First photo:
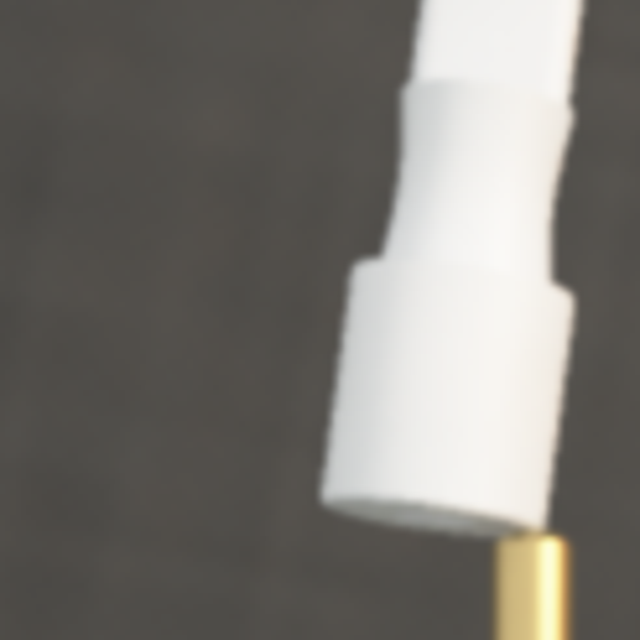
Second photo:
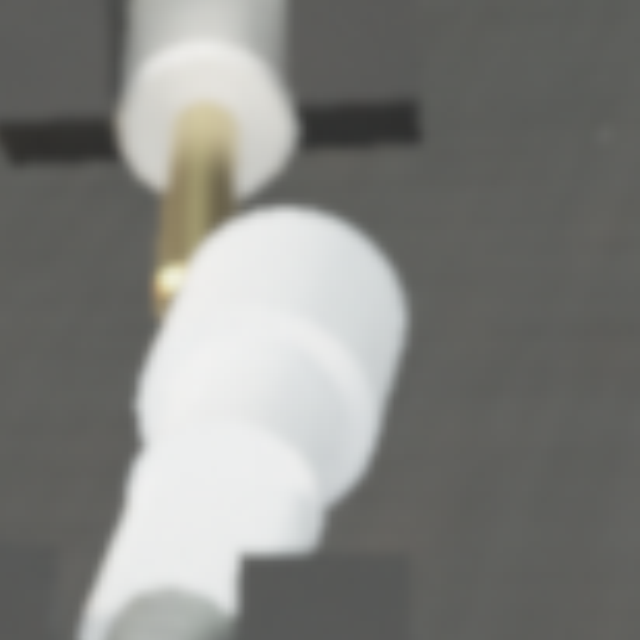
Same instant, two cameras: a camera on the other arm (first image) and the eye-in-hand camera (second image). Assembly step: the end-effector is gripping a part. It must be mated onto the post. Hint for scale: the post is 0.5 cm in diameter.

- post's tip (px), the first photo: x=532, y=536
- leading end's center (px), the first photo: x=432, y=518
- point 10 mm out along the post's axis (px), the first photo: x=532, y=380
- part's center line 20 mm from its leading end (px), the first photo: x=474, y=204
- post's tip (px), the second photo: x=194, y=305
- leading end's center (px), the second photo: x=293, y=312
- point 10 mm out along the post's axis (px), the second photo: x=188, y=385
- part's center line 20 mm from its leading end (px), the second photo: x=243, y=455
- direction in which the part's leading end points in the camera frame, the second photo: [0.15, -0.44, 0.88]
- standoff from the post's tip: 1.2 mm
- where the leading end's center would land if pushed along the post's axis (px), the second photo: x=293, y=303
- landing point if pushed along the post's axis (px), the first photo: x=431, y=537
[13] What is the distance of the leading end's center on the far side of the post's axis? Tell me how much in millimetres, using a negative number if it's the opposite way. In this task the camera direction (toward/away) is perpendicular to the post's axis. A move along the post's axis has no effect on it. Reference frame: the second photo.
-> -0.4
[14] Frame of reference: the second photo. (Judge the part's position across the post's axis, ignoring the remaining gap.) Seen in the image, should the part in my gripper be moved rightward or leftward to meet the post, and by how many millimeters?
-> Leftward, 6.3 mm
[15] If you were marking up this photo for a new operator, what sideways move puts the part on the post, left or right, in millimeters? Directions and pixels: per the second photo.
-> Left, 6.3 mm
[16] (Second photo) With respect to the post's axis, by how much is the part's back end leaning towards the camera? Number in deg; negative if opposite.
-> +4.4
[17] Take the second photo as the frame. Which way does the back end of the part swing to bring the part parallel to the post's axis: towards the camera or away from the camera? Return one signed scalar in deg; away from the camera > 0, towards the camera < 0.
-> +4.4
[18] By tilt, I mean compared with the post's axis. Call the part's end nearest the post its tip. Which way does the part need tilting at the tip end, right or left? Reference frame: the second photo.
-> Left
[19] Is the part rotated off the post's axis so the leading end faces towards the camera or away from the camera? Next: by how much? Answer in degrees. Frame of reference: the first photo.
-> 5.6° away
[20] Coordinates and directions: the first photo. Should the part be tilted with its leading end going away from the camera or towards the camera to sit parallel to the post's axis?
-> towards
